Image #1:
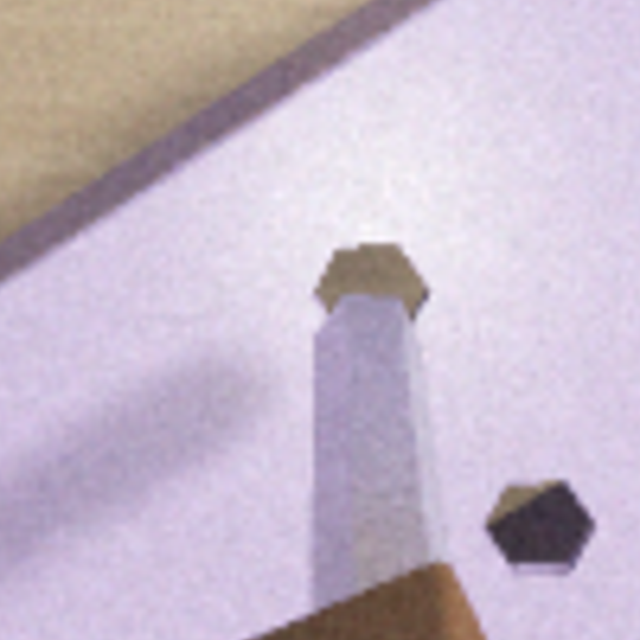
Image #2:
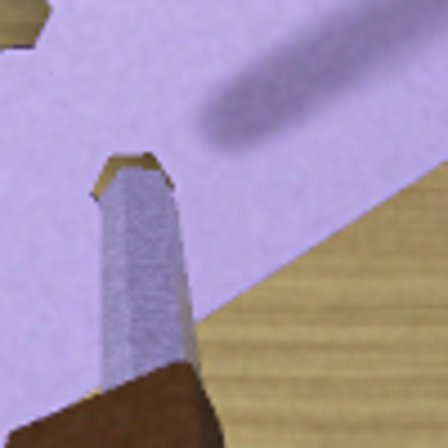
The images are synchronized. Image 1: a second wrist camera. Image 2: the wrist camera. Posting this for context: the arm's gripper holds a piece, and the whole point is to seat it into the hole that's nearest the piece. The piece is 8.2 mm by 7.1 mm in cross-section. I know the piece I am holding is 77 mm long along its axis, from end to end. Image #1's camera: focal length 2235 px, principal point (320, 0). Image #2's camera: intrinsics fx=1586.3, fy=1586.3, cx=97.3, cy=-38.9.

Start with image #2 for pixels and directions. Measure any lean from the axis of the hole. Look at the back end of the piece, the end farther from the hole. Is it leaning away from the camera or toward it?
Away
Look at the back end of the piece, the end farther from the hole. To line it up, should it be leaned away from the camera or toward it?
Toward it
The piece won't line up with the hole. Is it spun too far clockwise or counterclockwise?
It's spun 10° too far clockwise.
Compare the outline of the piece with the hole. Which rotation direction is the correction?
Counterclockwise
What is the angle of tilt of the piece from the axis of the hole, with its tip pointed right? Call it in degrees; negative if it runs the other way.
1
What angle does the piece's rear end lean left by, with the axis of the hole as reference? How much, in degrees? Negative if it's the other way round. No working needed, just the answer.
1
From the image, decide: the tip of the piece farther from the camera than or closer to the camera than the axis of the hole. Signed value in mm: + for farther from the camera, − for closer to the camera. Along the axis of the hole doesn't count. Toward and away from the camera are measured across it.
-0.9
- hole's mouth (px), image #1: (371, 294)
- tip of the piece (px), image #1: (367, 341)
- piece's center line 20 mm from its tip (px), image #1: (374, 442)
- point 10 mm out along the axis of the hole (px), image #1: (373, 342)
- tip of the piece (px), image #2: (138, 201)
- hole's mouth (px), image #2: (133, 190)
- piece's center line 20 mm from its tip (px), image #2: (143, 272)
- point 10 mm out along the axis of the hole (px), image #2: (135, 217)
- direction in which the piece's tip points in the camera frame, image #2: [0.00, -0.18, 0.98]
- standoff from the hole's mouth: 7.3 mm
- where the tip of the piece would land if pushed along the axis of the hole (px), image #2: (136, 182)
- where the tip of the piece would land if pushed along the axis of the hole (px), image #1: (366, 306)
